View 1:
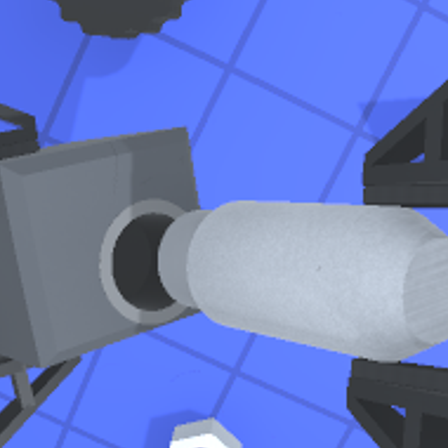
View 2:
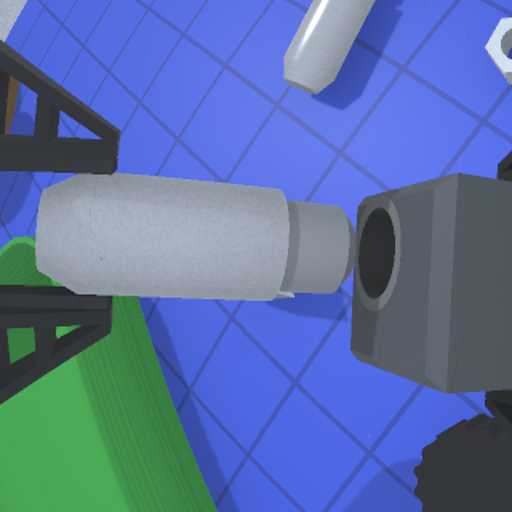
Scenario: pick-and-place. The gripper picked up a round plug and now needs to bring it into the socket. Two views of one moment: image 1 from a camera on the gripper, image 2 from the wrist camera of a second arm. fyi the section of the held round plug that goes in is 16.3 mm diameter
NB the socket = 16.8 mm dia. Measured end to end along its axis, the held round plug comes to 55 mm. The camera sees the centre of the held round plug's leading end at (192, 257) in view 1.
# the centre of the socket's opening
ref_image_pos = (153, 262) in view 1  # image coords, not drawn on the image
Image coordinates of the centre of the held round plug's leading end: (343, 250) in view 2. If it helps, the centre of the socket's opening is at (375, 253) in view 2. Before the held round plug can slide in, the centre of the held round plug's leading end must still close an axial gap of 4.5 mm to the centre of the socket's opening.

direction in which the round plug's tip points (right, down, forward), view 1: [-0.66, -0.12, 0.74]
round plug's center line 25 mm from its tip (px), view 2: (211, 240)
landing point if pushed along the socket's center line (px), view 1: (177, 256)

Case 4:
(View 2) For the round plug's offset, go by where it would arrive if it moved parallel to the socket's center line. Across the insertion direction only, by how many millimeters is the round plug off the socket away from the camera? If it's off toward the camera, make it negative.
+4.8 mm

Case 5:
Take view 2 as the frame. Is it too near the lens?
No
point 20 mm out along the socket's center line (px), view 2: (268, 245)
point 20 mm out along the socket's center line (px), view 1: (225, 268)

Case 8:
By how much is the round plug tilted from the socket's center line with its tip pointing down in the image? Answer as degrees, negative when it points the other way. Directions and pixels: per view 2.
+0.7
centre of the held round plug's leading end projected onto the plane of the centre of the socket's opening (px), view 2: (365, 252)

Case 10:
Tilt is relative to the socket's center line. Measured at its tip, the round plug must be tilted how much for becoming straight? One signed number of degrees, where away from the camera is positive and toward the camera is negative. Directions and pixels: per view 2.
-3.0°

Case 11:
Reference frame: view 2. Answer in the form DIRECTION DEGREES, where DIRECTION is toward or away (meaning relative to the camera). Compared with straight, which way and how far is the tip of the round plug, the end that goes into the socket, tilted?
away 3.0

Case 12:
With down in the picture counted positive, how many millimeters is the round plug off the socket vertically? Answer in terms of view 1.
-1.3 mm

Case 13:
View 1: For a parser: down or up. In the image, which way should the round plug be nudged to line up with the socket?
down

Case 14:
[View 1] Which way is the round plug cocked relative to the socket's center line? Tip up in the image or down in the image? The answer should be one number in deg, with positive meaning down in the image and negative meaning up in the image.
-1.5
